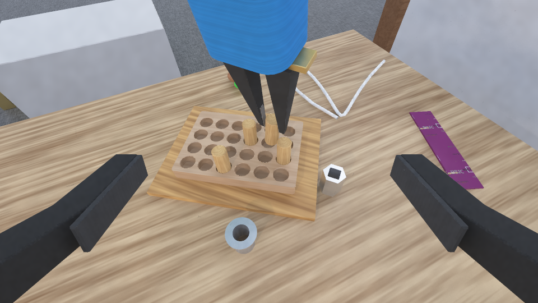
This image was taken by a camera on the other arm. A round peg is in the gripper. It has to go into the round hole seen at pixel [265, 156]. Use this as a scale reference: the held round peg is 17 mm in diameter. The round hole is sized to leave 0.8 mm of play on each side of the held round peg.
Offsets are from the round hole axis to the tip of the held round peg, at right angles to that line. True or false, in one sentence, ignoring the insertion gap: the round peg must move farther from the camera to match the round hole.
False, it must not move farther from the camera.
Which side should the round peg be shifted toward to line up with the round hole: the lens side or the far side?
the lens side
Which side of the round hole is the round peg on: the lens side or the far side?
the far side
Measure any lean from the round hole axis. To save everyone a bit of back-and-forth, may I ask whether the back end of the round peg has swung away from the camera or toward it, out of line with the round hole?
Toward
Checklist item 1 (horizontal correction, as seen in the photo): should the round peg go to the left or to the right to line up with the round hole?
Left
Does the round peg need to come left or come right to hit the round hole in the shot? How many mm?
Left, 9.1 mm
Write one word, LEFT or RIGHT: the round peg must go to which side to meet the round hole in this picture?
LEFT
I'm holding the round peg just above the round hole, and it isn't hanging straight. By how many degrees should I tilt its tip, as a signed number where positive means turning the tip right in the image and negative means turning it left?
2.9°
